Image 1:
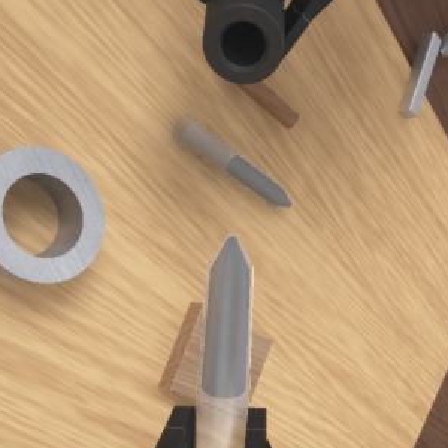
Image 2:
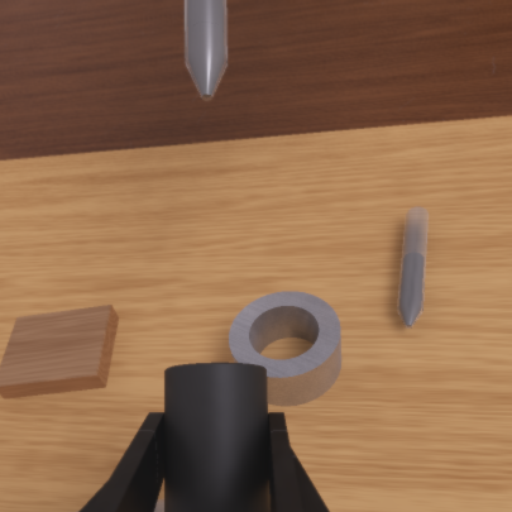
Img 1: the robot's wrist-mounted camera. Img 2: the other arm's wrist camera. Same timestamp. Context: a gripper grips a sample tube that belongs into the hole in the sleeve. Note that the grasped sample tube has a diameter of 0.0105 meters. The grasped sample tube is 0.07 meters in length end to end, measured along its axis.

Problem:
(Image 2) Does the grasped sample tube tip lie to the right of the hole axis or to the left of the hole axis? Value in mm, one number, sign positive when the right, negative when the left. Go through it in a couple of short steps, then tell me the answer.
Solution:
Leading end at (206, 97), hole at (216, 369)
Gap along the axis ≈ 67.5 mm
Pushed straight in, it lands at (209, 370)
Its miss has a component of 6.3 px to the left
Scale that way ≈ 4.39 px/mm
Offset = 6.3 / 4.39 = 1.4 mm
=> -1.4
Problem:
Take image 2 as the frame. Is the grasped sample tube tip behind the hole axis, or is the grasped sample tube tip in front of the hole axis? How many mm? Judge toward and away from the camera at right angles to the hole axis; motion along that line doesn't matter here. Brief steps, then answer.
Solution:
Image 2: leading end at (206, 97), hole at (216, 369)
Image 1: leading end at (232, 237), hole at (243, 47)
Let g be the gap along the axis, d the offset away from image 2's camera, and s the offset to the right in image 2
s ≈ -1.4 mm
In image 2 it looks 66.8 mm out along the axis: 0.99 g - 0.13 d = 66.8
In image 1 it looks 37.9 mm out along the axis: 0.53 g + 0.72 d - 0.45 s = 37.9
Solving: g = 67.7 mm, d = 1.9 mm
=> 1.9 mm behind
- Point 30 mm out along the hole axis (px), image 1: (238, 118)
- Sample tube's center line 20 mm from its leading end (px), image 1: (228, 308)
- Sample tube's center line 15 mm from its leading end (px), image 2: (206, 41)
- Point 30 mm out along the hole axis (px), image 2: (214, 241)
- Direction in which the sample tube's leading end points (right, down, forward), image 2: [0.02, 0.99, -0.11]
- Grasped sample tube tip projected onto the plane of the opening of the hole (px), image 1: (243, 55)
